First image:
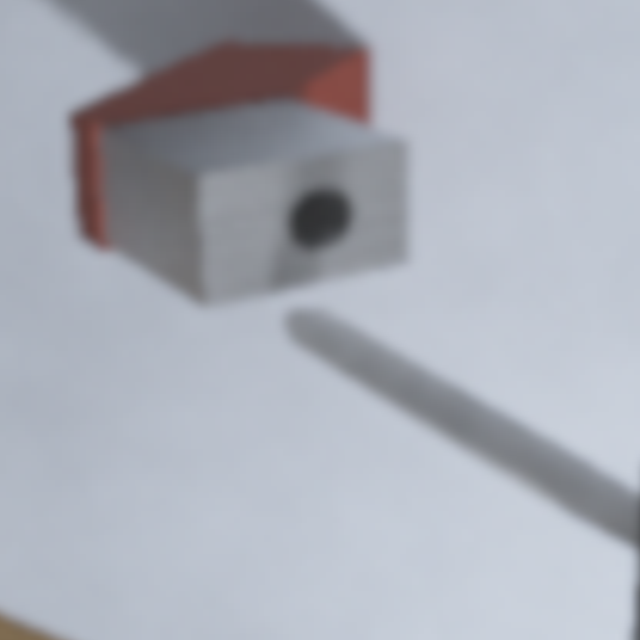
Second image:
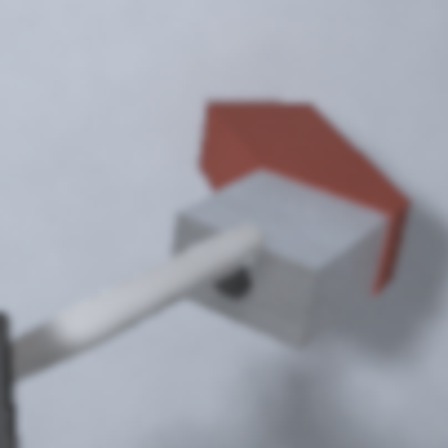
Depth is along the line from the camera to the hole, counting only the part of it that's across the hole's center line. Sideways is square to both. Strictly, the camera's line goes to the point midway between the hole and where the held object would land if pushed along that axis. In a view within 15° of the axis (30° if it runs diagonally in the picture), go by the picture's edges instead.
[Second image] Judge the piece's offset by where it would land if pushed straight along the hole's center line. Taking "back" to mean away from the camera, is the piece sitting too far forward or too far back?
too far forward
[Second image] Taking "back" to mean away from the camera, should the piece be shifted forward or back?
back
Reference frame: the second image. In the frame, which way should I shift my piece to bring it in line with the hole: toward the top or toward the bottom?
bottom
